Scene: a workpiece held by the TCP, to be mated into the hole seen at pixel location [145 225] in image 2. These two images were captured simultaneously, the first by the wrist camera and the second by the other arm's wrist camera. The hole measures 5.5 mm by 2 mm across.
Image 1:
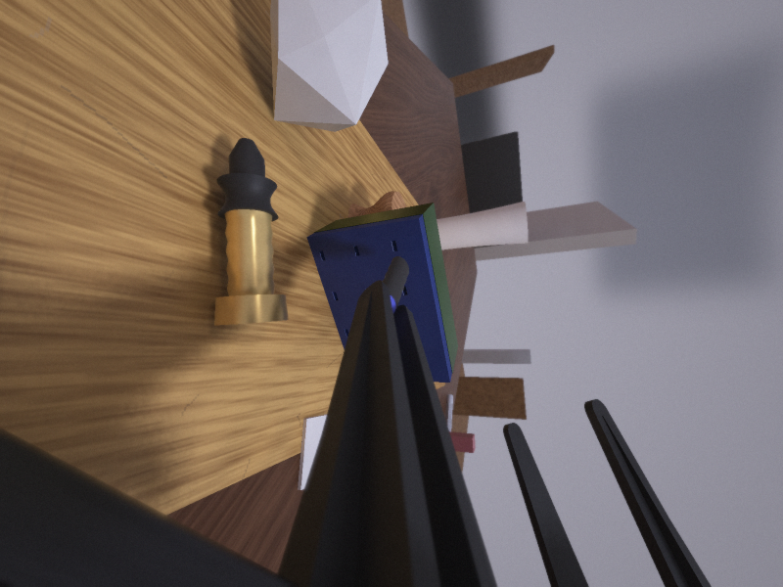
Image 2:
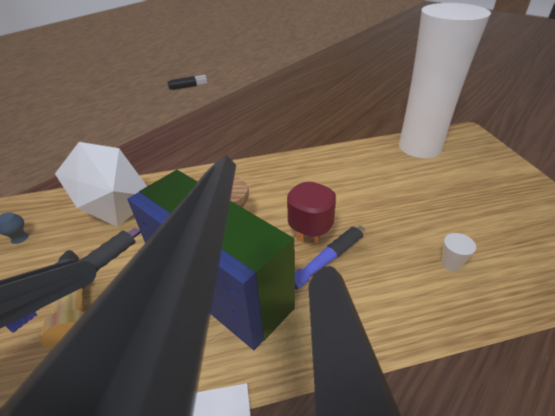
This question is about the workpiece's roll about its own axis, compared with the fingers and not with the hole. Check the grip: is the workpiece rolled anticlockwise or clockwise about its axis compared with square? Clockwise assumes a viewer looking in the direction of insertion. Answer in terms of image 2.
clockwise
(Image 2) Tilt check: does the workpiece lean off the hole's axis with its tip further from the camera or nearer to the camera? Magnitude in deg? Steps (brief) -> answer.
If it were straight, the workpiece would be seen about 75° from end-on
It's seen about 68° from end-on
Its back end leans 75 - 68 = 7° nearer to the camera, so its tip points further from the camera
=> 7° further
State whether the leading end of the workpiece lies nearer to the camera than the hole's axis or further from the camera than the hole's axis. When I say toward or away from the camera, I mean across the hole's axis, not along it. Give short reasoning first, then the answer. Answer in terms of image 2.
Image 2: tip at (137, 230), hole at (145, 225)
Image 1: tip at (402, 260), hole at (394, 246)
Let g be the gap along the axis, d the offset away from image 2's camera, and s the offset downward in image 2
s ≈ 0.1 mm
In image 2 it looks 5.0 mm out along the axis: 0.96 g + 0.27 d = 5.0
In image 1 it looks 8.3 mm across the axis (right is positive): -1.0 d + 0.09 s = 8.3
Solving: g = 7.5 mm, d = -8.3 mm
=> nearer
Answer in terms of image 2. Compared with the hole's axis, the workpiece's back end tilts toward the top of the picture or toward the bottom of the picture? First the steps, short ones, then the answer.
Tip at (137, 230)
20 mm back along its center line: (110, 250)
If it were straight, that would be at (108, 249)
The difference has a component of 1.9 px toward the bottom of the picture
At about 1.76 px/mm, that's 1.9 / 1.76 = 1.1 mm
Its back end leans asin(1.1 / 20) = 3° that way, so its tip points toward the top of the picture
=> down
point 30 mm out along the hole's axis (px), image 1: (375, 266)
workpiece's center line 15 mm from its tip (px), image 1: (396, 275)
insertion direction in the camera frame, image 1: [0.30, -0.42, 0.85]
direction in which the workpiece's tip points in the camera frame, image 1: [0.22, -0.54, 0.81]
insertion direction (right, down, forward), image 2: [0.65, -0.52, 0.55]
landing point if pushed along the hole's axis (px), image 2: (148, 223)
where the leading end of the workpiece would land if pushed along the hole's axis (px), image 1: (406, 255)
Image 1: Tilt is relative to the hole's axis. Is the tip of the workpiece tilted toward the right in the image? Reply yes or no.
no
